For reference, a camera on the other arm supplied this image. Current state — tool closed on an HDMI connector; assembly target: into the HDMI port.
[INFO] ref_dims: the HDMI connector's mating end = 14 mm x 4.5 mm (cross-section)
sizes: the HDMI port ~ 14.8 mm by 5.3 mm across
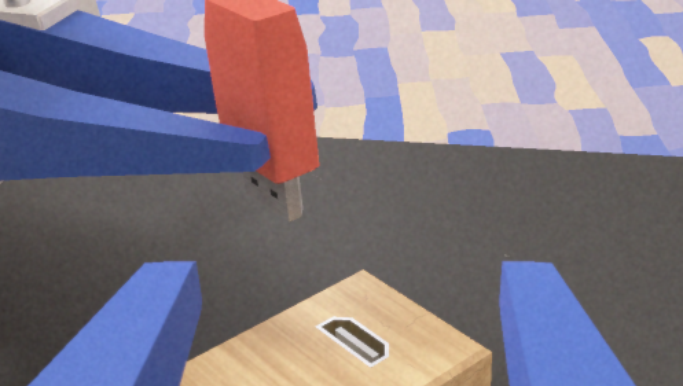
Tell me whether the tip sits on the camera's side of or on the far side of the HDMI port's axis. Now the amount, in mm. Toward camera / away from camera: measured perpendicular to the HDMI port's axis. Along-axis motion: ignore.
15.9 mm to the far side
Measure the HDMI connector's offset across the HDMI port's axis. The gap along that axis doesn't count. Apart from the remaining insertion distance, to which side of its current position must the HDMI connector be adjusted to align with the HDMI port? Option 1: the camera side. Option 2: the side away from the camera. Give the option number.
1
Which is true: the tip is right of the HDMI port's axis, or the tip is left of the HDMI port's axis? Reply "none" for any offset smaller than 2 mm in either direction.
Left
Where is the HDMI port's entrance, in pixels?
[356, 338]
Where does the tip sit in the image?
[277, 203]
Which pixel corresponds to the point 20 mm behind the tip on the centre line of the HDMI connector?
[263, 101]
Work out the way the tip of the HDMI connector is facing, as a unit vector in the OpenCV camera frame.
[0.03, 0.78, 0.63]
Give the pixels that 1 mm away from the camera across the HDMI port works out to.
3.4
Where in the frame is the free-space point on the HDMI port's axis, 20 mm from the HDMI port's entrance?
[348, 248]
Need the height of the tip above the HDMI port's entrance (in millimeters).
20.8
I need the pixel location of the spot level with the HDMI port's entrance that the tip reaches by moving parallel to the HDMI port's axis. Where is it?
[290, 295]
